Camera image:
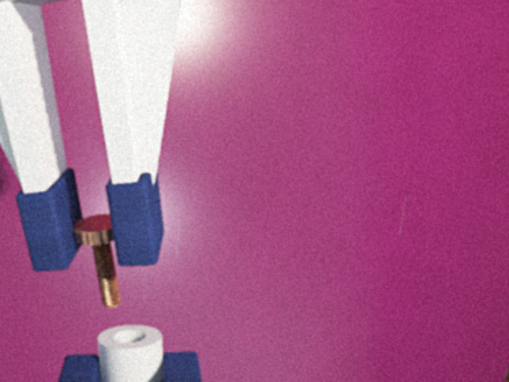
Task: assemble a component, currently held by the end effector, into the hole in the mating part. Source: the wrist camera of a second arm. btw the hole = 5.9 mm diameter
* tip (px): [111, 303]
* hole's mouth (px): [129, 336]
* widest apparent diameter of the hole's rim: 24 px
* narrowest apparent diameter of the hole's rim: 9 px
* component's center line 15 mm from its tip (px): [102, 250]
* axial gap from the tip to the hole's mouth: 6 mm

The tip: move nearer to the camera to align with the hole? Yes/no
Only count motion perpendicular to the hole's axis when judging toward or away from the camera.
yes

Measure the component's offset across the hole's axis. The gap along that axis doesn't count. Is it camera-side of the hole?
No.

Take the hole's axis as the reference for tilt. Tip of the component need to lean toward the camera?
Yes

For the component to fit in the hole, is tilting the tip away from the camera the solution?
No

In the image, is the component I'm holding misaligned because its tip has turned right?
Yes

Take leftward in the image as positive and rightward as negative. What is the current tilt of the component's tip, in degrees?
-5°
